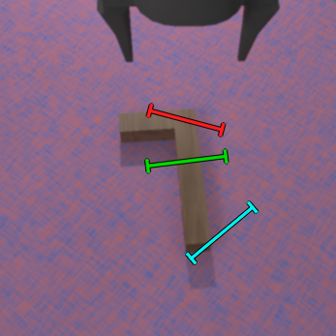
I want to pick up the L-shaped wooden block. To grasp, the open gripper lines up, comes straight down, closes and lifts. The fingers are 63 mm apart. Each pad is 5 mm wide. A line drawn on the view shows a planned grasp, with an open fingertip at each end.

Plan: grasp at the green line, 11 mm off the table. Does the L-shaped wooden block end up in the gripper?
Yes.
